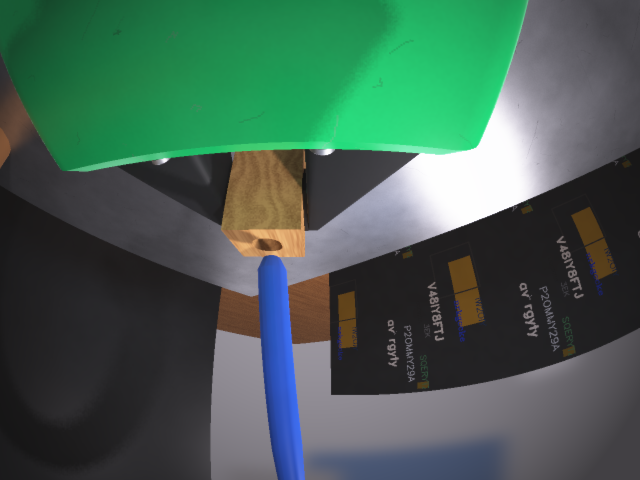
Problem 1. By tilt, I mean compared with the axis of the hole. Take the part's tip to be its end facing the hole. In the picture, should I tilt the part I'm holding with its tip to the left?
No
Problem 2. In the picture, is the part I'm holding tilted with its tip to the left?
Yes
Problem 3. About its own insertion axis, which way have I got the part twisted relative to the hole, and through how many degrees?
Counterclockwise, through 18 degrees.
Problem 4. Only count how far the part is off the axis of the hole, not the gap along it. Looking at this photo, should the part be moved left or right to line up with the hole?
It should be moved left.
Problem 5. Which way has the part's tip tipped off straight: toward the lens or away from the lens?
Away from the lens, by 3°.
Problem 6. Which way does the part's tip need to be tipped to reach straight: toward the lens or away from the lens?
Toward the lens, by 3°.
